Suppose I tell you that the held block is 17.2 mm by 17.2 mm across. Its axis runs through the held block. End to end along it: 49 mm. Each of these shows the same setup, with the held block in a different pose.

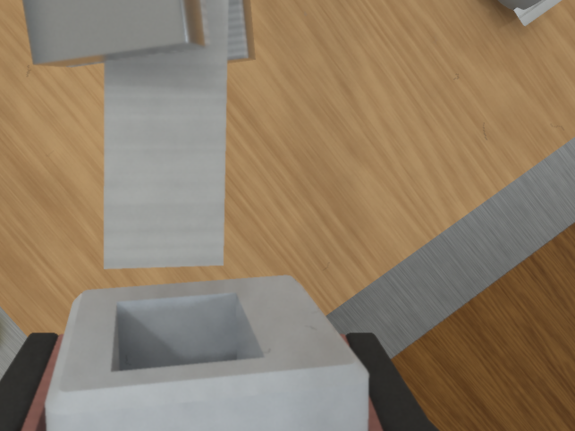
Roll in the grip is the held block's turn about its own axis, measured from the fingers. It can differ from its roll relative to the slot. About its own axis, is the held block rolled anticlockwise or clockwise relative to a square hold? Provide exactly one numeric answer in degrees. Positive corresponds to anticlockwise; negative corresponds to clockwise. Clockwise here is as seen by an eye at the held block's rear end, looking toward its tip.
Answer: 24
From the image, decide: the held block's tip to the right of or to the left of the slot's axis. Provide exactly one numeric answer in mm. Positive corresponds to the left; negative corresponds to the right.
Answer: 2.9
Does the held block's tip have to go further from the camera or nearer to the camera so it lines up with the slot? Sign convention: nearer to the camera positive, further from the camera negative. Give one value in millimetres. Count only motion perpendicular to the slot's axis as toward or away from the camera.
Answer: 3.9
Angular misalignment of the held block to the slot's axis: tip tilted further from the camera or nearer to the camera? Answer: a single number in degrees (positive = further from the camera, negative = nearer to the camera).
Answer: -2

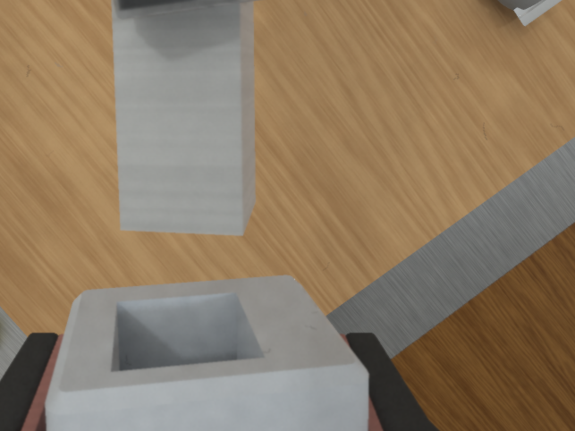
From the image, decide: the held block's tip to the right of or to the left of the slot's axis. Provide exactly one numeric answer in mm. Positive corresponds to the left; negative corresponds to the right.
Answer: -2.2
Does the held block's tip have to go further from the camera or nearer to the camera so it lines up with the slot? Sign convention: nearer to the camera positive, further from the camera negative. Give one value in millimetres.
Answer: 0.2
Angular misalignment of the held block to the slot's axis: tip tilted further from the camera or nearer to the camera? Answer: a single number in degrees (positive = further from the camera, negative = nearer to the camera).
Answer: 0

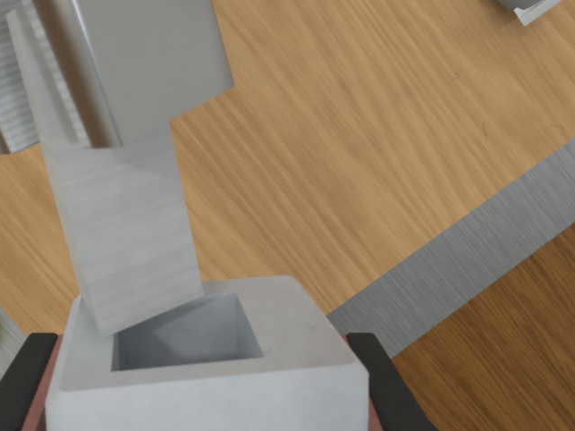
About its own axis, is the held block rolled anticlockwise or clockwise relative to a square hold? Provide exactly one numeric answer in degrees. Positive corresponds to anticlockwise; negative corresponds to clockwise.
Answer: -20
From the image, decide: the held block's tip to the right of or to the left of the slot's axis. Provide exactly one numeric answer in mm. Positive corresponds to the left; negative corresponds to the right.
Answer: 7.0
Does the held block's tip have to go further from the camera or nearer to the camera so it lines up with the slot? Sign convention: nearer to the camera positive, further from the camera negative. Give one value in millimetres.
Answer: 8.5
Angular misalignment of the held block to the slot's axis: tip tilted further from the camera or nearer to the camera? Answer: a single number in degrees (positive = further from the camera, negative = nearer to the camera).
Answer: 7

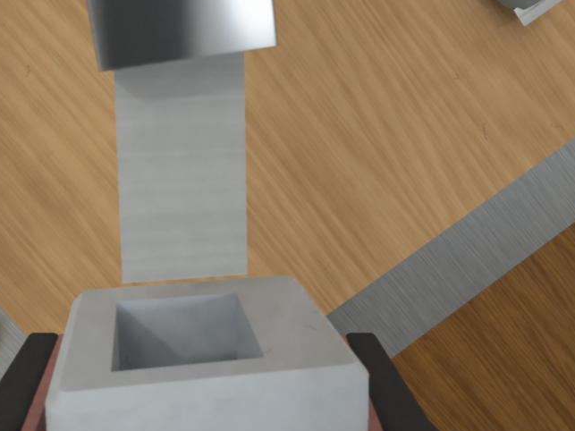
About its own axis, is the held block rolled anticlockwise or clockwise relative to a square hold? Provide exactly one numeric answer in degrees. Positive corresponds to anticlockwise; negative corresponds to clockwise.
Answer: 0
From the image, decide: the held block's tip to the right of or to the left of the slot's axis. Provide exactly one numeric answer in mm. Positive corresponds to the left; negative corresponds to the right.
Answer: 0.0
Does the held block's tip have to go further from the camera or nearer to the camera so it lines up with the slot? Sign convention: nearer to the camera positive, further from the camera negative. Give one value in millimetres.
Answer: 0.0
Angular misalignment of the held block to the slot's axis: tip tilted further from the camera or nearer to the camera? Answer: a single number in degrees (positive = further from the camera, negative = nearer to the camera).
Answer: 0

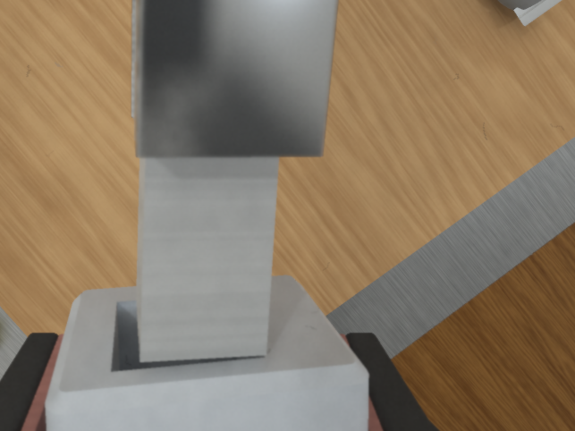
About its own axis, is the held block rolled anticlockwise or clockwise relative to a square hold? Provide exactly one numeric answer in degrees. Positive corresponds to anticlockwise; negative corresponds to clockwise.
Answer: 0
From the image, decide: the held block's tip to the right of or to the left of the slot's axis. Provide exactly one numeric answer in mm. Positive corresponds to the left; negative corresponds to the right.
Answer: -2.0
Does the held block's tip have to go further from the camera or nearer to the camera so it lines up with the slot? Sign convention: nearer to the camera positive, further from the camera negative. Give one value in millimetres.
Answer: -2.5
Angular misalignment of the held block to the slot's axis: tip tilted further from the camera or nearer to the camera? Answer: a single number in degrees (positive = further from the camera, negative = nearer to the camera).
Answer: 3

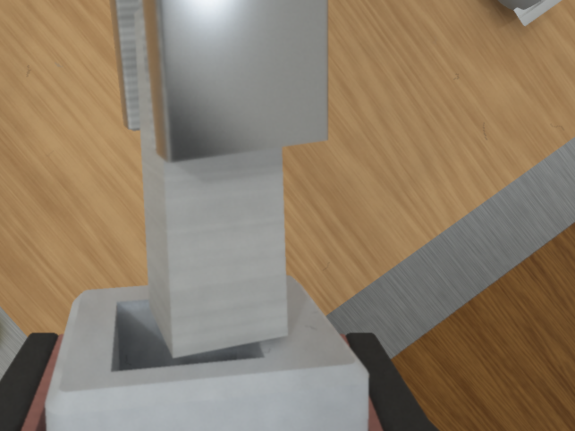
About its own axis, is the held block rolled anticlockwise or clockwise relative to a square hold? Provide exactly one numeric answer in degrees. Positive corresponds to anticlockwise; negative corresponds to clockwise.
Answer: 0
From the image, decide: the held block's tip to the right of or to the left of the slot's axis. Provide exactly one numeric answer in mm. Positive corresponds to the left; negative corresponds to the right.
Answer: -4.9
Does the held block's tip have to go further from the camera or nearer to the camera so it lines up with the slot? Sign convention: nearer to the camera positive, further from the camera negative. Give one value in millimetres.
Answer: 0.6
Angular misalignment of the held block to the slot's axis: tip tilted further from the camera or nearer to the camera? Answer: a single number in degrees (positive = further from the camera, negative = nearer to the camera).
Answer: -2

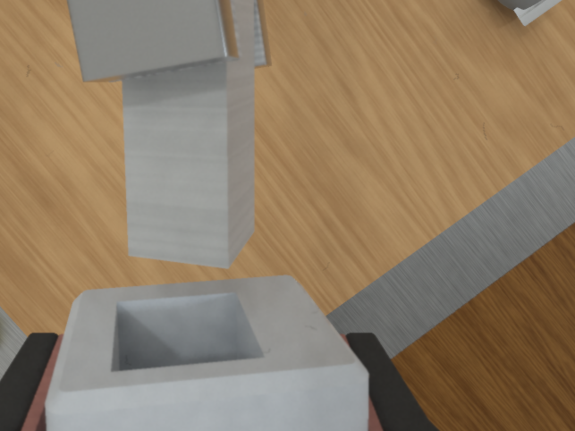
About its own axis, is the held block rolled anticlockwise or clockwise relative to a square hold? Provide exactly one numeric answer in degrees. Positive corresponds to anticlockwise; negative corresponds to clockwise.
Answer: -3
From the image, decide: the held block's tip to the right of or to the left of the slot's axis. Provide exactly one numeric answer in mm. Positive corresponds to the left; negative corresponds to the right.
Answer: -2.5
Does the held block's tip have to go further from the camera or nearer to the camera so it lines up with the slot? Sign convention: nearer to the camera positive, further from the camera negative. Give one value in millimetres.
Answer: 11.1
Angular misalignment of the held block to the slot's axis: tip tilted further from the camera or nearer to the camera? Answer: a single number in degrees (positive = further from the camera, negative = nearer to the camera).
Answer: 2
